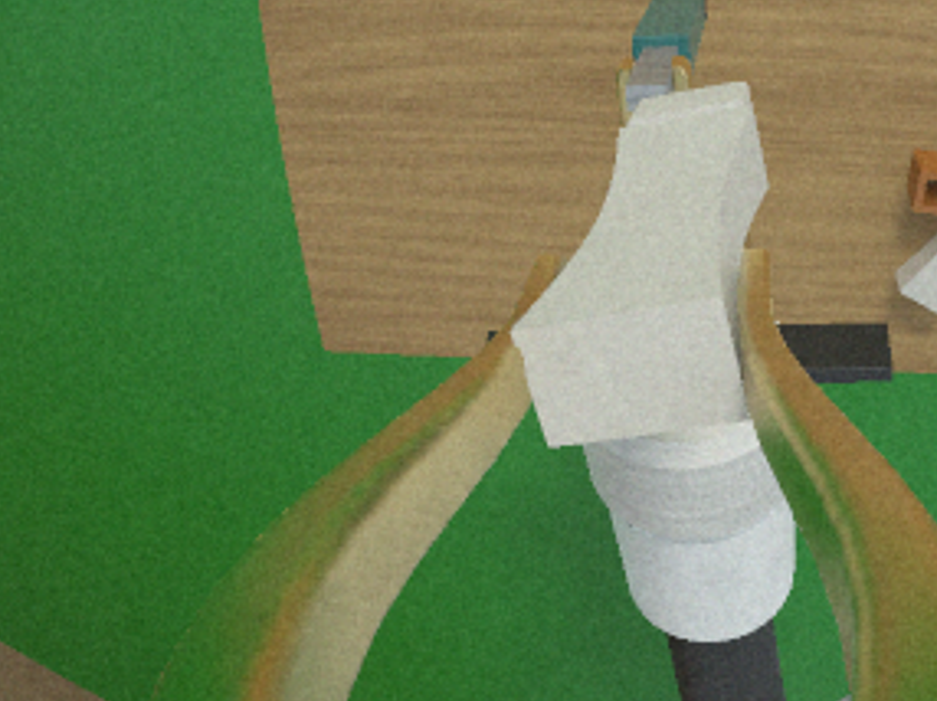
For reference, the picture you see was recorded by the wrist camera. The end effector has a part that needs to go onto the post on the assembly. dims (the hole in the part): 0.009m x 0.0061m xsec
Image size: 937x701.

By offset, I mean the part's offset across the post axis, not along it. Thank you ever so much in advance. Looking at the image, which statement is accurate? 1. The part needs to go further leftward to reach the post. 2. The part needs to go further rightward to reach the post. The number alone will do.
1

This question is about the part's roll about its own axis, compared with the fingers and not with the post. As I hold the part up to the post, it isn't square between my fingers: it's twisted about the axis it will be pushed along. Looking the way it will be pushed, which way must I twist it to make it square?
Clockwise

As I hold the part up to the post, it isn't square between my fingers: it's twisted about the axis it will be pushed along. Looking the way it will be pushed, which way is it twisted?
Counterclockwise

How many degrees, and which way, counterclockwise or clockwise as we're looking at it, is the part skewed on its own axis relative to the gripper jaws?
9 degrees counterclockwise

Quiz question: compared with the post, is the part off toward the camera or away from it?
Toward it

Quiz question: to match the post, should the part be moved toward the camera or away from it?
Away from it

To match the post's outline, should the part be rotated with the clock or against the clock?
with

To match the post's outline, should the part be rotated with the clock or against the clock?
with

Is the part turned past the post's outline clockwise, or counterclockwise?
counterclockwise

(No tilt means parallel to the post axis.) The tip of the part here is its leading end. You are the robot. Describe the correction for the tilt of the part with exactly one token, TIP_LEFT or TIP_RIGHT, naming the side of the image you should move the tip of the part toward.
TIP_LEFT
